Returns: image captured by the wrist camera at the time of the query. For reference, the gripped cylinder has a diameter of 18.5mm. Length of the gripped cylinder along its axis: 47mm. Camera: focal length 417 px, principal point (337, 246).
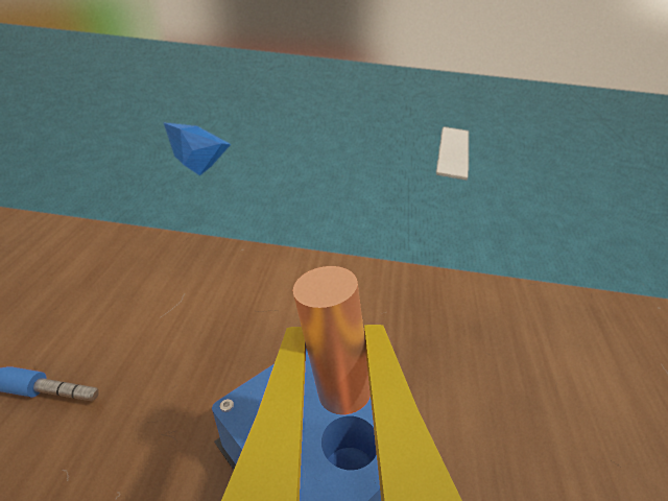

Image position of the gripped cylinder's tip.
(344, 391)
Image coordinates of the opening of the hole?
(350, 441)
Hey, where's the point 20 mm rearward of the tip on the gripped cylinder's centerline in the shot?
(337, 350)
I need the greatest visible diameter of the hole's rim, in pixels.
58
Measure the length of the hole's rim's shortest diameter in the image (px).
54
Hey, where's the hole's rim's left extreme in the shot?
(321, 441)
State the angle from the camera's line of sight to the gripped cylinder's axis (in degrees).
38
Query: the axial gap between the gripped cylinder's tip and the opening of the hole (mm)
32.3
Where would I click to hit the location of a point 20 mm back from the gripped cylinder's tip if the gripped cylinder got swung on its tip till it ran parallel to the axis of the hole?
(344, 350)
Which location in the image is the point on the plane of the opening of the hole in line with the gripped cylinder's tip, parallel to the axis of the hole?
(344, 444)
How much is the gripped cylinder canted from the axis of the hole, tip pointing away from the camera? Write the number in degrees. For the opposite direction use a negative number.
0
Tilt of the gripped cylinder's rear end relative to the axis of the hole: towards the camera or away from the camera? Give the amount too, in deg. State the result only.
0 degrees
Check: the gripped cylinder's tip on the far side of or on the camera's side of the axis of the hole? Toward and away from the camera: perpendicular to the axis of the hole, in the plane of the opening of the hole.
Camera's side
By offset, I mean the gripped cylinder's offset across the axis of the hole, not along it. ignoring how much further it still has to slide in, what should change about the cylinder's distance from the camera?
make it farther
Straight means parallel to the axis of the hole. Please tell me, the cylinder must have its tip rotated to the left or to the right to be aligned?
To the left.
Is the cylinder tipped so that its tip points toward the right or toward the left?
Its tip points toward the right.
